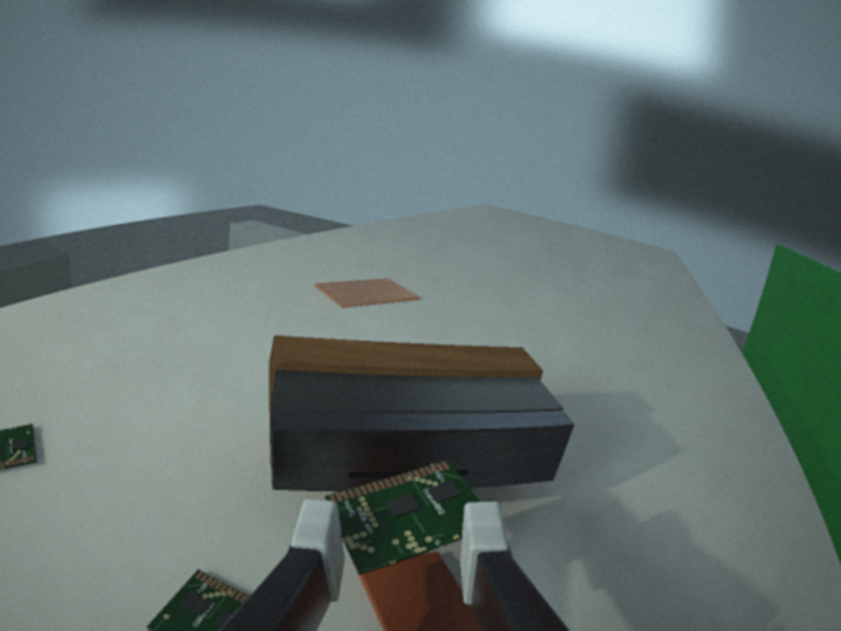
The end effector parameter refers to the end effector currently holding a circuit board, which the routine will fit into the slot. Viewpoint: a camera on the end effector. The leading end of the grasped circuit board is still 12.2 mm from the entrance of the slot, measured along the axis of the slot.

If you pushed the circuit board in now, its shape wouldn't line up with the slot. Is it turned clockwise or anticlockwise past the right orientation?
It's turned anticlockwise past it.

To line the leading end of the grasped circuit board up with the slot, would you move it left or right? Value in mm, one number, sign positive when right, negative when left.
7

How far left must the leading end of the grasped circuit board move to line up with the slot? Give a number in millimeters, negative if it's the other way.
-7

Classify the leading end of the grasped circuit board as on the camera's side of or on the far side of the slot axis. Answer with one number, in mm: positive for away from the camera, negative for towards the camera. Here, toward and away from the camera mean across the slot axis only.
-12

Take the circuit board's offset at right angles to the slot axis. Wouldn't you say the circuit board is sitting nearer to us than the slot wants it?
Yes

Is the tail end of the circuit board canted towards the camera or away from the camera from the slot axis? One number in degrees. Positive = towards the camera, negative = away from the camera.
-5

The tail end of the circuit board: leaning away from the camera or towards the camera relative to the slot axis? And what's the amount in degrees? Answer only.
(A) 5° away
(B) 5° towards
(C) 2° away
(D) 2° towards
A

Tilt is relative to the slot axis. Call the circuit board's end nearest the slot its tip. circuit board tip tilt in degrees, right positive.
-13

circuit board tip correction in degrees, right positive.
13

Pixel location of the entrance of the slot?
(410, 474)

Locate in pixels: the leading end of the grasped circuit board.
(388, 479)

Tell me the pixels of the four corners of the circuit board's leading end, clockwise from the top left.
(324, 495), (446, 459), (446, 462), (325, 498)

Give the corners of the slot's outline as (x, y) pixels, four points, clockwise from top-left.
(348, 471), (468, 469), (467, 475), (348, 477)

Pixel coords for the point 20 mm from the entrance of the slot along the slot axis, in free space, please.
(422, 514)

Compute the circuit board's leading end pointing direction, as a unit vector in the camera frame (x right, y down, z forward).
[-0.43, -0.36, 0.83]

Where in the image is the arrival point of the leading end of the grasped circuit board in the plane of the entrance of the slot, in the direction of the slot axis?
(382, 455)

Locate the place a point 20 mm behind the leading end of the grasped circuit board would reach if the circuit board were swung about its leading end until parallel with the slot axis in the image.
(399, 525)
